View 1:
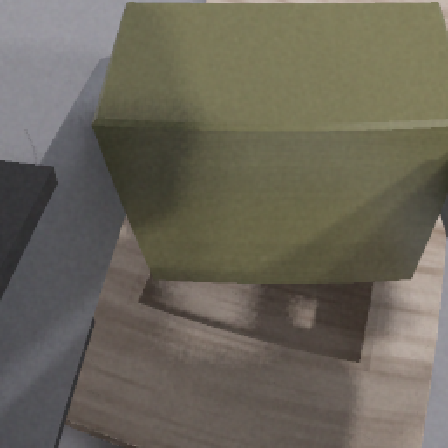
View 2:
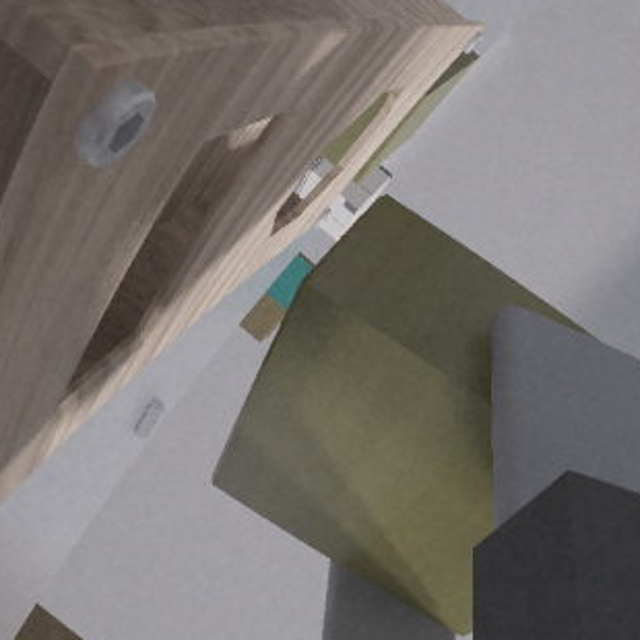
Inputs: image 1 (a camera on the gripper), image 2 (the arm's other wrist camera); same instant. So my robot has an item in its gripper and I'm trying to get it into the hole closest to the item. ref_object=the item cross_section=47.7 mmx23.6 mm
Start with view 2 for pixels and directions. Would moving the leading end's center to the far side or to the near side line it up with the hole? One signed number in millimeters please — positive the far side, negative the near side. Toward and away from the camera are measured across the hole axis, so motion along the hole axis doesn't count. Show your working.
View 2: leading end at [284, 347], hole at [164, 267]
View 1: leading end at [282, 231], hole at [262, 286]
Let g be the gap along the axis, d the offset away from view 2's camera, and s the offset downward in view 2
s ≈ -2.4 mm
In view 2 it looks 20.9 mm out along the axis: 0.98 g + 0.22 d = 20.9
In view 1 it looks 11.7 mm out along the axis: 0.36 g + 0.79 d - 0.5 s = 11.7
Solving: g = 20.4 mm, d = 4.0 mm
Answer: -4.0
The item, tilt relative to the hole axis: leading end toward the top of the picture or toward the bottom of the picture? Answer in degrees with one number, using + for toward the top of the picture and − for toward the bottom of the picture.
-7
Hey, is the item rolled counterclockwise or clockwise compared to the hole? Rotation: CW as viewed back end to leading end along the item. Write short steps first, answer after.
Across its leading end, its midline runs from [246, 395] to [318, 306]
Matched to the hole, that would run from [252, 383] to [311, 317]
So it's rolled about 13° counterclockwise
Answer: counterclockwise
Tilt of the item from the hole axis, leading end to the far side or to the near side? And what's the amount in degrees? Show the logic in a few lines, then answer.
If it were straight, the item would be seen about 89° from end-on
It's seen about 84° from end-on
Its back end leans 89 - 84 = 5° to the near side, so its leading end points to the far side
Answer: far side, 5 degrees
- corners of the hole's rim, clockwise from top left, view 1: [174, 209], [378, 264], [361, 361], [137, 300]
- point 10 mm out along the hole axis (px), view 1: [268, 270]
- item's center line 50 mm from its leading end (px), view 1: [282, 58]
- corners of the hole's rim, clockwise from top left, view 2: [204, 151], [292, 117], [142, 341], [58, 415]
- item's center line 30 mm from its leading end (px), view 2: [455, 459]
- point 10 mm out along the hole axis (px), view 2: [217, 312]
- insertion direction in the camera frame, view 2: [-0.74, -0.63, -0.24]
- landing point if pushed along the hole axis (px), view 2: [179, 258]
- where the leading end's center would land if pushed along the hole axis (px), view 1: [269, 269]
